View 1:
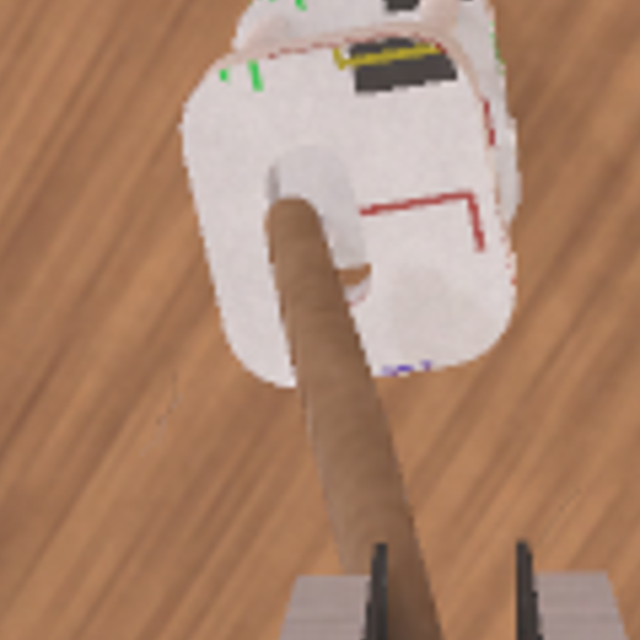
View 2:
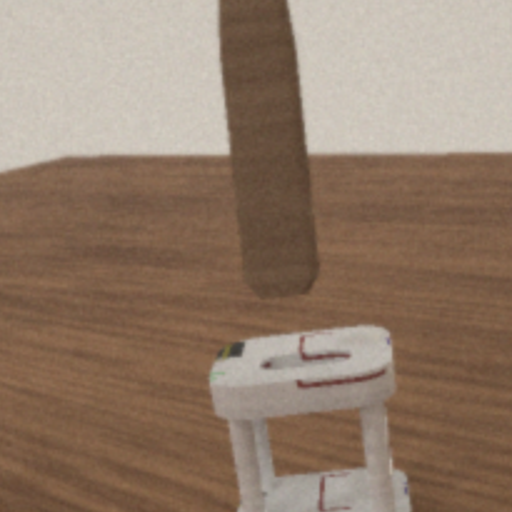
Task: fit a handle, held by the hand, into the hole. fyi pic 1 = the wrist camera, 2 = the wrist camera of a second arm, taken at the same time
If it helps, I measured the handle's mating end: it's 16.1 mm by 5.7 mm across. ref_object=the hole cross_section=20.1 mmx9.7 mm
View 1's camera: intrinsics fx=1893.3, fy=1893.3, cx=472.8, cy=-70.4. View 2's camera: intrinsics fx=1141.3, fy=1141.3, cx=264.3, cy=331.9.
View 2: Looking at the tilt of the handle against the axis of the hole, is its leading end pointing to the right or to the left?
left
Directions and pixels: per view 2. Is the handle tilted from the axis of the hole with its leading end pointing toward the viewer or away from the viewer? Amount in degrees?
toward, 13 degrees
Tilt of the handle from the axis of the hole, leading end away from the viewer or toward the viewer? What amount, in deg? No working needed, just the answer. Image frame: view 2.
toward, 13 degrees
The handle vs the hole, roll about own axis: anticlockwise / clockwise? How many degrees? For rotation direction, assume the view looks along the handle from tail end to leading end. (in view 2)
clockwise, 2 degrees
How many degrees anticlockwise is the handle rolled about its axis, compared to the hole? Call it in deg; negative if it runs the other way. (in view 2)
-2
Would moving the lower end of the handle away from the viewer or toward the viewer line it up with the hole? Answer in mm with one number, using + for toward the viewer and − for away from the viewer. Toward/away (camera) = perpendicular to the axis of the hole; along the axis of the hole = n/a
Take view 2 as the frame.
0
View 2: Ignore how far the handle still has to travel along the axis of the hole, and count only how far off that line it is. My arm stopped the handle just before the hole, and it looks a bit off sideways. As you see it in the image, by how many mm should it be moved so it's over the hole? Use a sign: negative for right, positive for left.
-3 mm
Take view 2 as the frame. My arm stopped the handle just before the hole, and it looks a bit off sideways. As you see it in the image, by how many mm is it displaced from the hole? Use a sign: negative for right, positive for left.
+3 mm
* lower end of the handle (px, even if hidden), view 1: (296, 257)
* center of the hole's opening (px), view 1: (318, 231)
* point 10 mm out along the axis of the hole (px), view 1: (307, 266)
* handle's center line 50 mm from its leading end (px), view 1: (360, 481)
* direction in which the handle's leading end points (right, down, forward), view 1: [-0.19, -0.18, 0.97]
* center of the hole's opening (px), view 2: (305, 359)
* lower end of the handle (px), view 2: (284, 296)
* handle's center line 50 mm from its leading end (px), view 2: (258, 57)
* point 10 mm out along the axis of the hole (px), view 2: (299, 314)
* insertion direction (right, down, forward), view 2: [0.14, 0.95, 0.28]
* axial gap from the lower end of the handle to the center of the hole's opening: 14 mm
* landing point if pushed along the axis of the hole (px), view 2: (293, 360)
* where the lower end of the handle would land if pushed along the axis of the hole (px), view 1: (314, 208)
